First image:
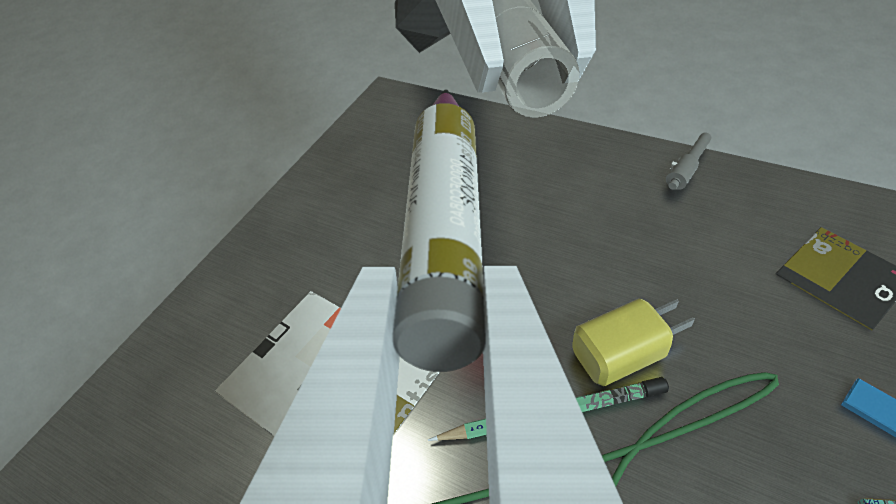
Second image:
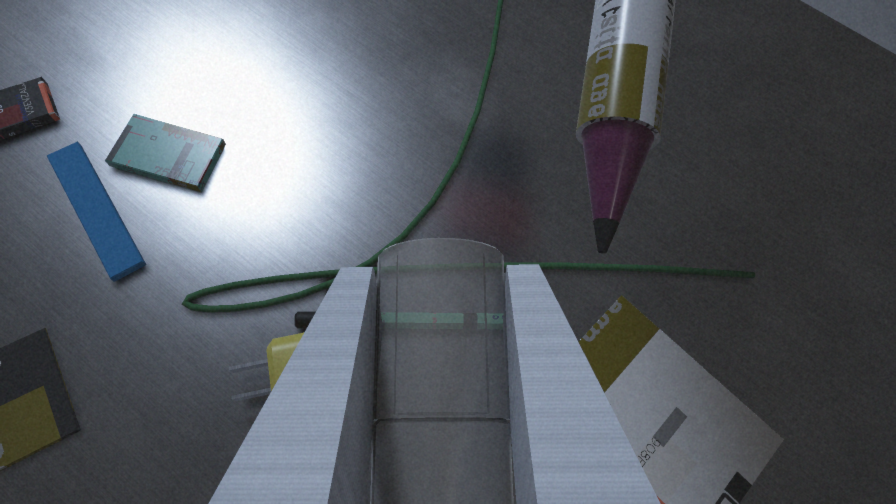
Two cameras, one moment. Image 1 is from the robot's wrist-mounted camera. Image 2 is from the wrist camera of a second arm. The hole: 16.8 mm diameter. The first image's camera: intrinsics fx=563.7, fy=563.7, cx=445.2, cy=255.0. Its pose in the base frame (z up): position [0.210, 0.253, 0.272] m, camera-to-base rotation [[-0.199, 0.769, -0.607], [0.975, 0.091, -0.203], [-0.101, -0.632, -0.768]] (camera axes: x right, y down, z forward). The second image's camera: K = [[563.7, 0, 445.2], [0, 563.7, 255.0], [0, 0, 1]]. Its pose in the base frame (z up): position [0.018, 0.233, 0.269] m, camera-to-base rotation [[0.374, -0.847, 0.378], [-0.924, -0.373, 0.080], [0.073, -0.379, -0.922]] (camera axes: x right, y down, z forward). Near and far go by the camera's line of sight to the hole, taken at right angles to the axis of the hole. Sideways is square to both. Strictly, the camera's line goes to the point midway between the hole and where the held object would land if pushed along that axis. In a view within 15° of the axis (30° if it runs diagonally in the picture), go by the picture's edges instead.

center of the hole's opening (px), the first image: (542, 83)
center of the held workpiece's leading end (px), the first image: (445, 91)
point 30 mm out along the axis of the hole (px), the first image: (576, 137)
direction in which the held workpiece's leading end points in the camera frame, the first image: [0.01, -0.66, 0.75]
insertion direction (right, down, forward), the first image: [-0.19, -0.69, 0.70]
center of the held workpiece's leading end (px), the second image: (602, 252)
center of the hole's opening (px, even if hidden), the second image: (440, 258)
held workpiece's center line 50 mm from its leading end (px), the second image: (631, 23)
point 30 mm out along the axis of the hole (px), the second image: (440, 120)
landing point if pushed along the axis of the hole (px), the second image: (602, 253)
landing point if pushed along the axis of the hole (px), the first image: (445, 91)
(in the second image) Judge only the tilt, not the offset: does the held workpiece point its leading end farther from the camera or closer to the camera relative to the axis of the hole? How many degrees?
farther, 3 degrees
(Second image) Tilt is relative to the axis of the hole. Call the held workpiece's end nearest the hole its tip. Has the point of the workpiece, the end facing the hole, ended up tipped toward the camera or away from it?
Away from it
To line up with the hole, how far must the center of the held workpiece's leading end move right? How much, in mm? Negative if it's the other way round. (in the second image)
-30.3
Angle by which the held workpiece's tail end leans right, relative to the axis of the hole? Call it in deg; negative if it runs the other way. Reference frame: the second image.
12
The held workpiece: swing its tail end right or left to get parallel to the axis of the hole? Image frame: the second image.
left
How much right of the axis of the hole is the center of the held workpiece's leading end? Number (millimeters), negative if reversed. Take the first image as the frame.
-26.7
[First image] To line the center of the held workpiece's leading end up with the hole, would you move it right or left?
right
